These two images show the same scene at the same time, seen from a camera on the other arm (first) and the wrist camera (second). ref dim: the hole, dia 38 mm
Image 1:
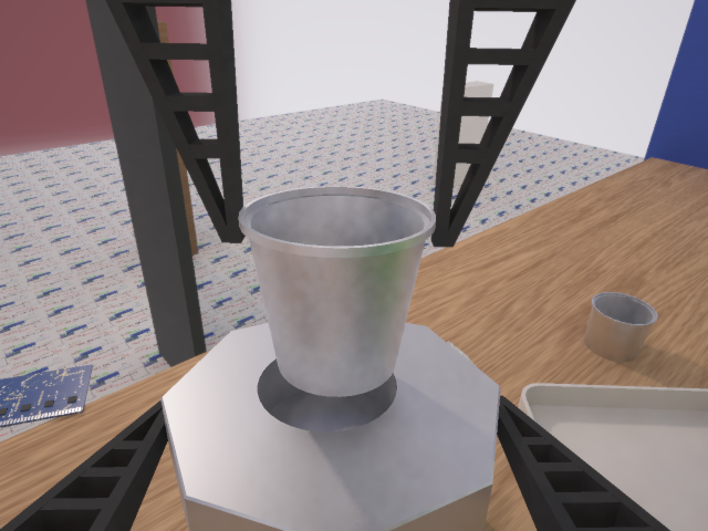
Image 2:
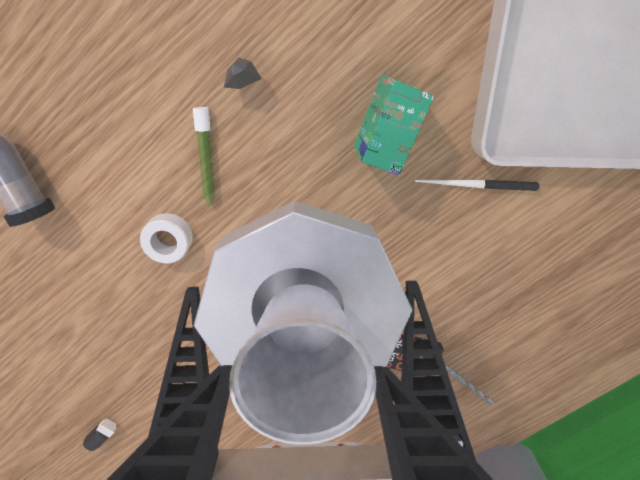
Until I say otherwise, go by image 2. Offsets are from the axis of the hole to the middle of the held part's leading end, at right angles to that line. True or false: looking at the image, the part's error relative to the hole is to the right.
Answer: True

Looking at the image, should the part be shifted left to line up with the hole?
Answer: Yes
